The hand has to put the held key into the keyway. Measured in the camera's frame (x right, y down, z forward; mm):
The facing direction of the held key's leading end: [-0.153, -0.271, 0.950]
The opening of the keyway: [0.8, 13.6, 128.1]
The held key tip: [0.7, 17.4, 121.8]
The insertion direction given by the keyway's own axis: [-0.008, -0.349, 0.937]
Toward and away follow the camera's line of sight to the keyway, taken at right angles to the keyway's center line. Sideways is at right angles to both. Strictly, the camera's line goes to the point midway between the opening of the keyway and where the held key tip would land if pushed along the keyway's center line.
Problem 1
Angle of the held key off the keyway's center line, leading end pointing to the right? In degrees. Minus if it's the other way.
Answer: -8
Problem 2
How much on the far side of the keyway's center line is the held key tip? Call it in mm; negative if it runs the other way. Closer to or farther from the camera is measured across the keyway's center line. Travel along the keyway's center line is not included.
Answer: 1
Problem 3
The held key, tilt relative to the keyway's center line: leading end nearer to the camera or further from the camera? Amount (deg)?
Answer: 4° further
